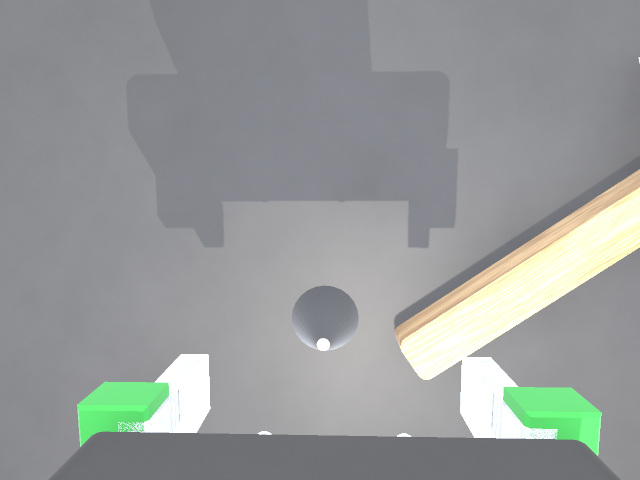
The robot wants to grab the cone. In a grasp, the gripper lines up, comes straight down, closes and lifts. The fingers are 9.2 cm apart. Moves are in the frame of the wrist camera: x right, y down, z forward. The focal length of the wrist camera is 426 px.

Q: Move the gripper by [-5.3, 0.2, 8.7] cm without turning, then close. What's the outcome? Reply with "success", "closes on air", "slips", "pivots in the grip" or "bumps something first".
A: bumps something first

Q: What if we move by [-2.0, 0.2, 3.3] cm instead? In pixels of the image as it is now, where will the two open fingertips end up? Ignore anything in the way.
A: [184, 361] and [391, 363]

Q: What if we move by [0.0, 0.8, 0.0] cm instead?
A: [209, 402] and [460, 406]

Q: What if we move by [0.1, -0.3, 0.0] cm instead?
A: [212, 372] and [463, 375]

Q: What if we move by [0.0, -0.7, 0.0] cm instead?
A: [209, 361] and [460, 364]

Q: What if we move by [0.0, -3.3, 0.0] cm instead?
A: [210, 292] and [461, 293]

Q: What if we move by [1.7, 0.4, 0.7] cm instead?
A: [257, 386] and [498, 390]
